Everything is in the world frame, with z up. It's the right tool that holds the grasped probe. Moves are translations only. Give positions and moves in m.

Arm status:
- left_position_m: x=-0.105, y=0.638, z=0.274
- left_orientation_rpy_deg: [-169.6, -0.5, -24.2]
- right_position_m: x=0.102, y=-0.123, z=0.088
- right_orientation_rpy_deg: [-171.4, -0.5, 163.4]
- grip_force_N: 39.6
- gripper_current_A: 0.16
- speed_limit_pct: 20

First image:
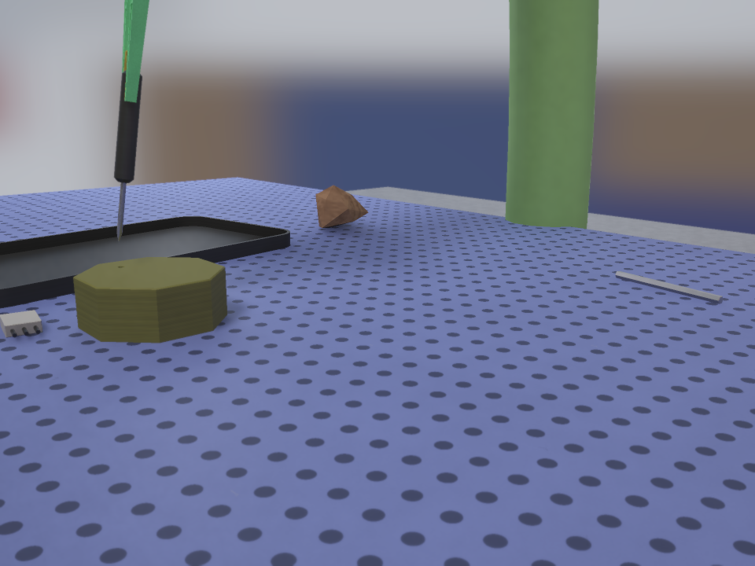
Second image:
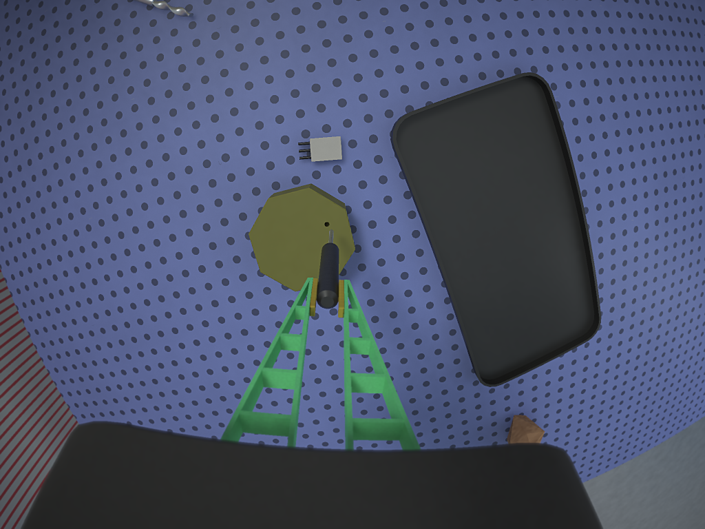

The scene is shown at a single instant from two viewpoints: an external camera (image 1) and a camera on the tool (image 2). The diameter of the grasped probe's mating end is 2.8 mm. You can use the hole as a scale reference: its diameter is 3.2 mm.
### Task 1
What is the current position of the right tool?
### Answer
x=0.102, y=-0.123, z=0.088
